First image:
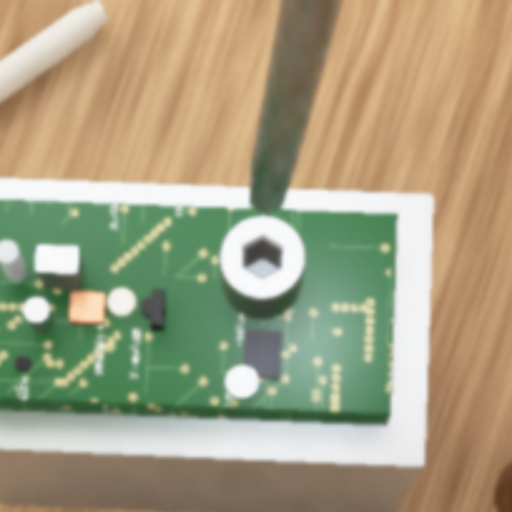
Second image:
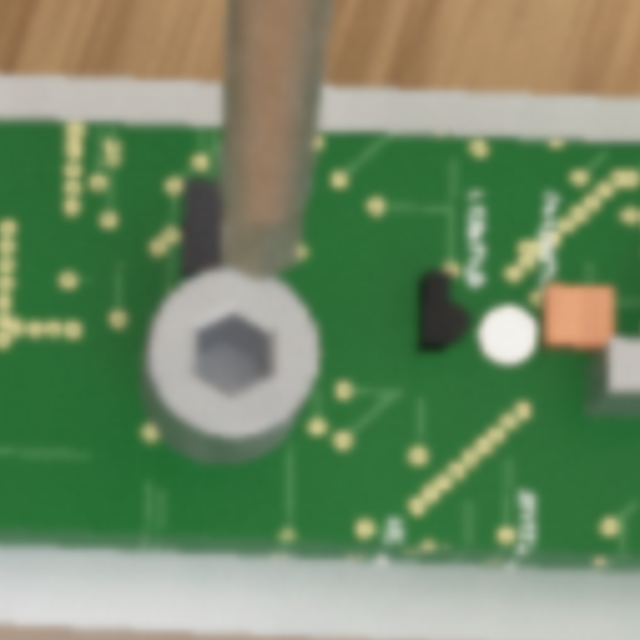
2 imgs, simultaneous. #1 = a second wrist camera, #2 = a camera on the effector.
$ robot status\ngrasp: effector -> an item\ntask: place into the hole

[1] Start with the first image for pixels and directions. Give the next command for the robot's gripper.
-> Tilt the item's rear end 5 degrees to the left and 7 degrees away from the viewer, pivoting on its tip. Shift the item 1 mm away from the viewer. Then guide it straight in.
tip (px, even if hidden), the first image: [266, 194]
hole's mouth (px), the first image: [262, 256]
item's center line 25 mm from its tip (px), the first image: [282, 124]
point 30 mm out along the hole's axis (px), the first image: [265, 170]
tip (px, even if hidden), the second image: [260, 246]
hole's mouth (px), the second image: [233, 349]
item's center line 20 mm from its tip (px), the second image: [270, 112]
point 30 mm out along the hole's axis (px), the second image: [273, 225]
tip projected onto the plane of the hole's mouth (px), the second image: [230, 342]
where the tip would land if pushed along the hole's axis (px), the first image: [264, 260]
